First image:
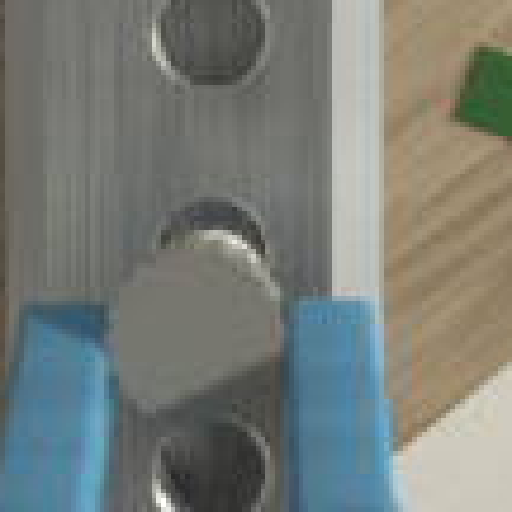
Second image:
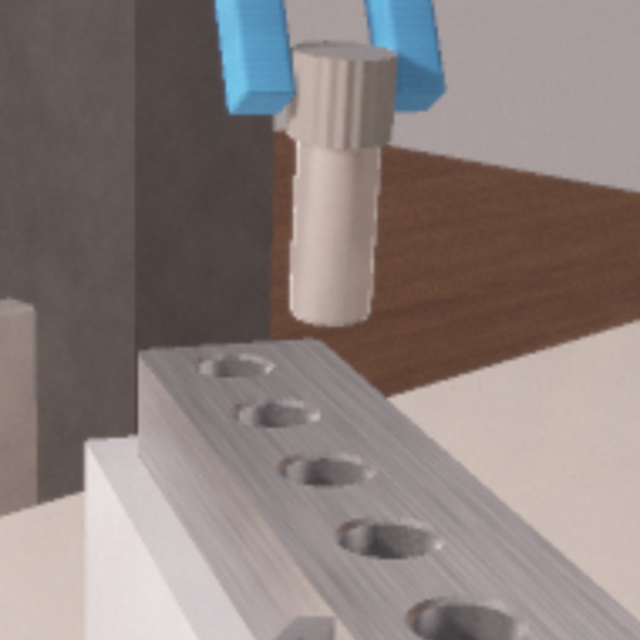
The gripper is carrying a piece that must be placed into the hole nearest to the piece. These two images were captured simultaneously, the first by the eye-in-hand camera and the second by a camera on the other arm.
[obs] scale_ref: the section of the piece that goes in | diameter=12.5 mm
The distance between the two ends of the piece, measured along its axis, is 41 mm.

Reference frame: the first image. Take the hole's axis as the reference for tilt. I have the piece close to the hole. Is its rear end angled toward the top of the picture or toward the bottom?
Top
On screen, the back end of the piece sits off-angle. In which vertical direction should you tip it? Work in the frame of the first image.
Down
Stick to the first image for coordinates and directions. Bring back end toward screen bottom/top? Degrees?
Toward screen bottom, 3.9°
